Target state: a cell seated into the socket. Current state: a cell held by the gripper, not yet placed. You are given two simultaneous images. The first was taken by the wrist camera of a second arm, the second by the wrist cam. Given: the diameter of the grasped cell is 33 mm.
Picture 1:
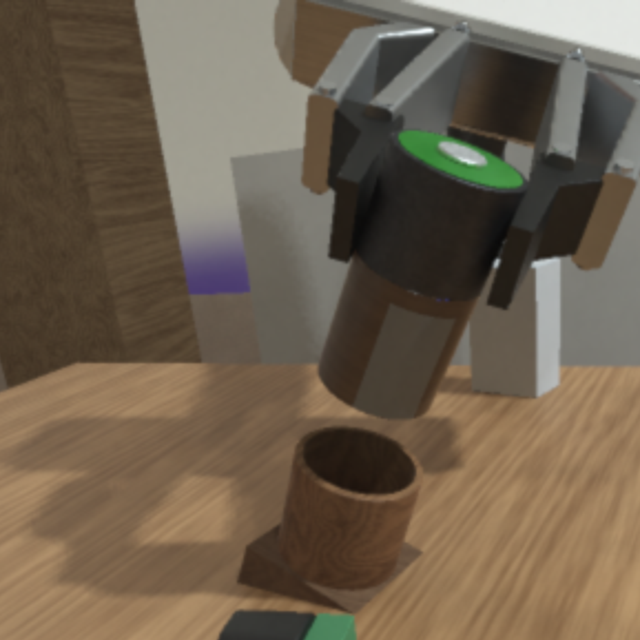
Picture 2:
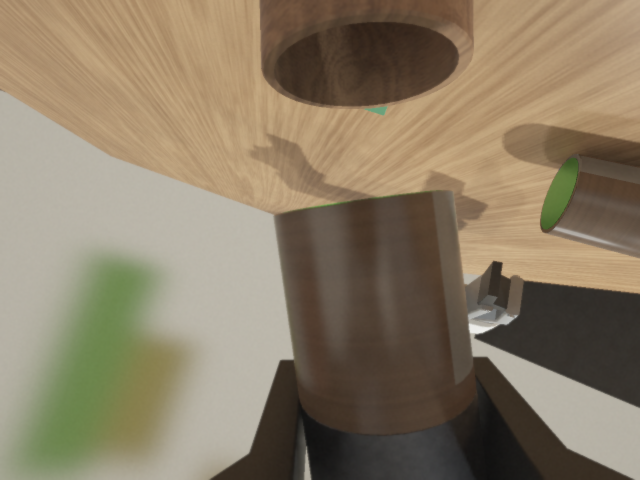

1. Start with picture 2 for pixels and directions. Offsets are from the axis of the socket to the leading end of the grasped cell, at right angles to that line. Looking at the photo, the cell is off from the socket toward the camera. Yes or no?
Yes
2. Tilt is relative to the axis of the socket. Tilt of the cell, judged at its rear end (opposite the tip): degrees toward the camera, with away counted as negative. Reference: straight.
-2.7°
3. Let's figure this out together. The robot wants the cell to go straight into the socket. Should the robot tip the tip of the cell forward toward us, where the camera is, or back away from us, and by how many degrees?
Back away from us, 2.7 degrees.
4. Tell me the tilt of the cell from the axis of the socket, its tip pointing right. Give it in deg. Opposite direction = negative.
-6.3
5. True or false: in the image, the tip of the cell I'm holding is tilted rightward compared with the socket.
False
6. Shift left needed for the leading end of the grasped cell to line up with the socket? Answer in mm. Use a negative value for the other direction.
-1.1
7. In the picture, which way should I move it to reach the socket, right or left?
right
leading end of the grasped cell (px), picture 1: (374, 384)
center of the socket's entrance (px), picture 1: (359, 460)
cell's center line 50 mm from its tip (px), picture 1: (442, 206)
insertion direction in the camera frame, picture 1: [-0.18, 0.78, 0.60]
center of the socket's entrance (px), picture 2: (363, 74)
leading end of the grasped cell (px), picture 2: (360, 202)
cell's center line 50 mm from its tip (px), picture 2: (393, 456)
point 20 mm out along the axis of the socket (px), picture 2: (365, 180)
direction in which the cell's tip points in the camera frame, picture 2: [-0.14, -0.99, -0.05]
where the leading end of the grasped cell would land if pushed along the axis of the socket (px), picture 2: (358, 73)
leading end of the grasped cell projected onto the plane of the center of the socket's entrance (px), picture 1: (356, 458)
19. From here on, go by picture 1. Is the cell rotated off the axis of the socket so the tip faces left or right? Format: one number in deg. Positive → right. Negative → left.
-6.2
